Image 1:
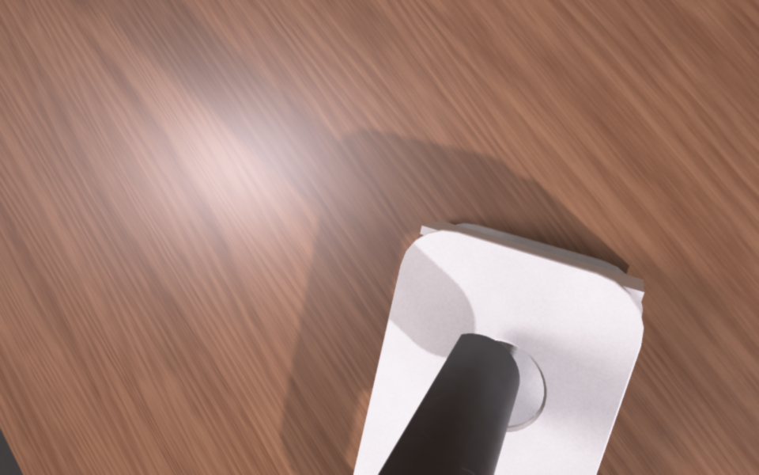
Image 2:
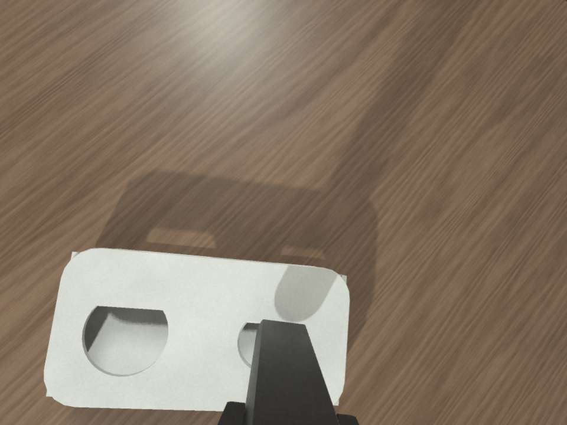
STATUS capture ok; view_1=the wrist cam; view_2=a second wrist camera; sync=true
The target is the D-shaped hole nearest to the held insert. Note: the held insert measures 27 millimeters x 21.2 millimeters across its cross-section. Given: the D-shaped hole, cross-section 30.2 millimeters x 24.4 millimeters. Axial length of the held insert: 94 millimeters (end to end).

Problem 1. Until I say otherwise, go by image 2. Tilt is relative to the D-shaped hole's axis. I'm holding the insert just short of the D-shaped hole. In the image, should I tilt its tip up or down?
Down

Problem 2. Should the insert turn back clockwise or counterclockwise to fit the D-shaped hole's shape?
counterclockwise

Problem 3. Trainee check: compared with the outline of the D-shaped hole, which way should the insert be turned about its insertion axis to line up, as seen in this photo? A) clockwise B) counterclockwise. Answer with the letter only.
B

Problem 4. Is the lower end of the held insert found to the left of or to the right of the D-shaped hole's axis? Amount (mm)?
7 mm right

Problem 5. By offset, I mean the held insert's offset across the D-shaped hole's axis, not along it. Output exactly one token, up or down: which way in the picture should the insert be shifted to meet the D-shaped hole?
down

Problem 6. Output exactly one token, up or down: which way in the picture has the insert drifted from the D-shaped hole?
up
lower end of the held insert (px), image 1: (475, 373)
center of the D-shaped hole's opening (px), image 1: (496, 385)
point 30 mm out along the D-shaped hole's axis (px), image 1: (470, 425)
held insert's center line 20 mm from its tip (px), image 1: (460, 406)
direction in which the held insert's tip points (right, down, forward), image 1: [0.38, -0.23, 0.90]
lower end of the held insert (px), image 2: (282, 336)
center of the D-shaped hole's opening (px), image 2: (267, 341)
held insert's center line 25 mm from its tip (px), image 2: (283, 355)
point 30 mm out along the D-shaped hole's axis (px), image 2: (273, 358)
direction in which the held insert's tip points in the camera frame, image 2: [-0.04, 0.05, 1.00]
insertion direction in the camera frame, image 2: [-0.15, 0.13, 0.98]
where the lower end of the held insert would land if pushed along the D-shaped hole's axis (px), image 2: (279, 331)
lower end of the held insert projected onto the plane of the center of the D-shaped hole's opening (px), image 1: (484, 361)
